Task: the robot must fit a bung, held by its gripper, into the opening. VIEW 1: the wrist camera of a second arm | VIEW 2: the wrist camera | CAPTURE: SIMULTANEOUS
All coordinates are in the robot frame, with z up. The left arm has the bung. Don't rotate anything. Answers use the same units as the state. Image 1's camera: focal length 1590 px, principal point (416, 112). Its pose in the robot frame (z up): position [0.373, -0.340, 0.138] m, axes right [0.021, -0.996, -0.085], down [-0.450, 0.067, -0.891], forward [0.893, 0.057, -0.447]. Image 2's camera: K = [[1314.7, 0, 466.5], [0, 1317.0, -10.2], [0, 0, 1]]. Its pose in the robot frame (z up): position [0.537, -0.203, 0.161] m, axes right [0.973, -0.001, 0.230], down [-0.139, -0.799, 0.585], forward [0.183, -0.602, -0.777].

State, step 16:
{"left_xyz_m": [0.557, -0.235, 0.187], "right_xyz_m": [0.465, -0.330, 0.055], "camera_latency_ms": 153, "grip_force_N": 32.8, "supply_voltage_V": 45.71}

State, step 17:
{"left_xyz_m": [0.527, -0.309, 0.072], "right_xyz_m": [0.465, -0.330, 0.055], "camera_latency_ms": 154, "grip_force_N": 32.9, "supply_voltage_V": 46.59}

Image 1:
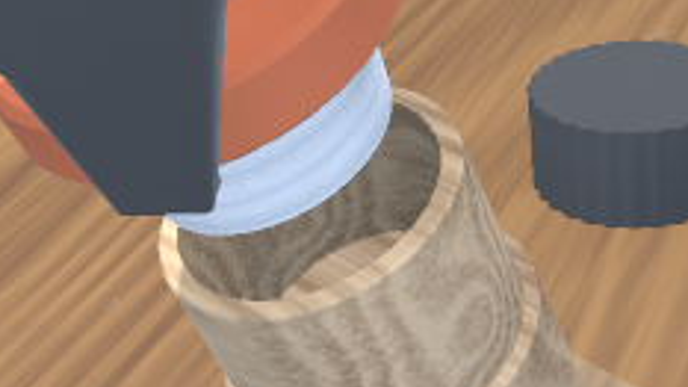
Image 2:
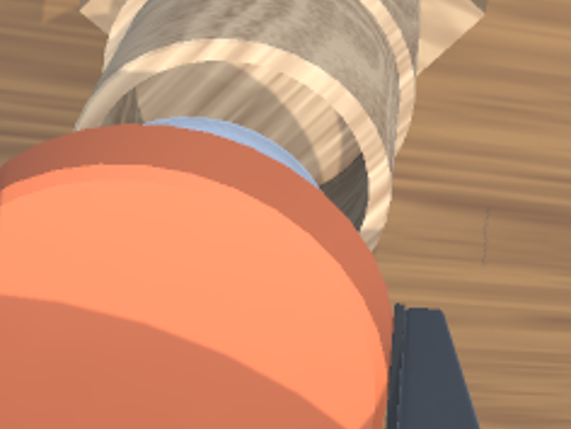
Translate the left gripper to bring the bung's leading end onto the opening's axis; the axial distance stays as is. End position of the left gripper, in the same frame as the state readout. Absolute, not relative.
[0.528, -0.309, 0.072]
